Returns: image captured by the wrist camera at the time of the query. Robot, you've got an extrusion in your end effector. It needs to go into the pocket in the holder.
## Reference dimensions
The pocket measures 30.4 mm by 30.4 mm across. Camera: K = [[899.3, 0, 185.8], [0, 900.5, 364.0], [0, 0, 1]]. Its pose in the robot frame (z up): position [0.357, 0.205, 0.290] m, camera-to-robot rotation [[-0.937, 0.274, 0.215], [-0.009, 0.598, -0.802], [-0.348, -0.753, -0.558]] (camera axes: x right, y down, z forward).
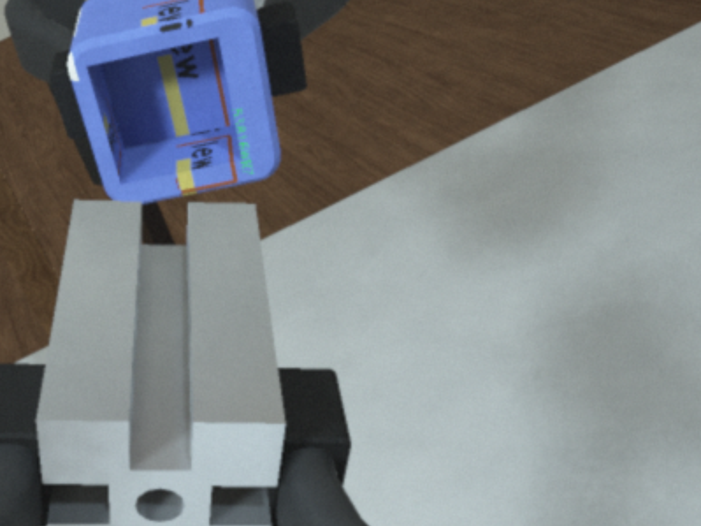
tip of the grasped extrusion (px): [163, 277]
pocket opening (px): [167, 114]
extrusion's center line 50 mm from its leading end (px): [160, 488]
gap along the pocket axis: 67 mm
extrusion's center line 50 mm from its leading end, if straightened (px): [160, 488]
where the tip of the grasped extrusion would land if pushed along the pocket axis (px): [166, 114]
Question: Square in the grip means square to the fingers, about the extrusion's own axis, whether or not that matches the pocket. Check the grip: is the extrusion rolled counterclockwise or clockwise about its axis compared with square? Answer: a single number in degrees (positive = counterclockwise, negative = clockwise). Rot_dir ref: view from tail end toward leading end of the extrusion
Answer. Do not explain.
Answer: 0
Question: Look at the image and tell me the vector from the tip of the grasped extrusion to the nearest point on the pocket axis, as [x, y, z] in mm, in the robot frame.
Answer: [-0.2, 0.0, -0.1]
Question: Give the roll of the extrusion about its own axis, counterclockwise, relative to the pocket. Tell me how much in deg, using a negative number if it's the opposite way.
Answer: -14
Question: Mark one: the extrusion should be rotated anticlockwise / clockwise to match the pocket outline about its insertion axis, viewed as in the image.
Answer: anticlockwise
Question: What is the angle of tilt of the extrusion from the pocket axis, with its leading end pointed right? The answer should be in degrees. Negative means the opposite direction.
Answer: 0
